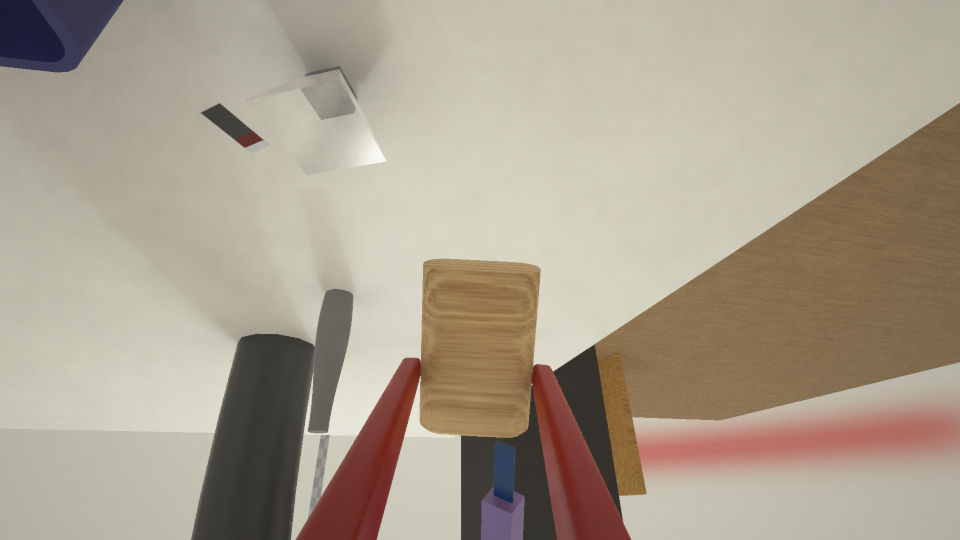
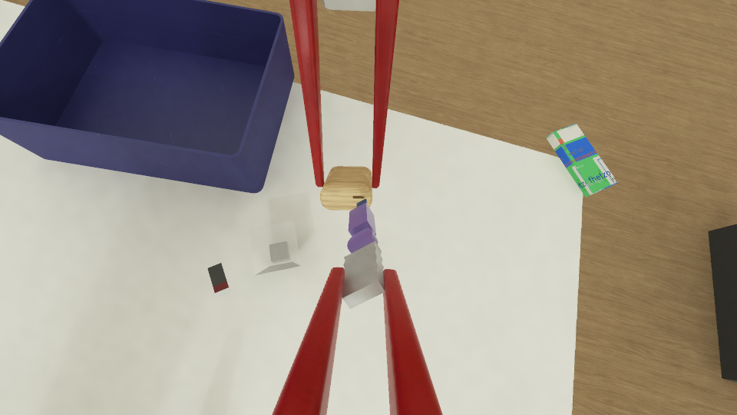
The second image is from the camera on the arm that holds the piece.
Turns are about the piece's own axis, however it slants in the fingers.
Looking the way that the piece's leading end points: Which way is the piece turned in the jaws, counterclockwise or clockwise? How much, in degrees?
32° counterclockwise
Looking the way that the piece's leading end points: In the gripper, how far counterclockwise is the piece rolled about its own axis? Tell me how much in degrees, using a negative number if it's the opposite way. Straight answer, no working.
32
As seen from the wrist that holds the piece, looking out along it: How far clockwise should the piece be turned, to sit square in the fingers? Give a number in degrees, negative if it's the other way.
32
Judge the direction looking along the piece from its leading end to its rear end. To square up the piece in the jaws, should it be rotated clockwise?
no
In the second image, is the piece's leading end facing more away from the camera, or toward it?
away
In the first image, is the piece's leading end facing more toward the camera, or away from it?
toward
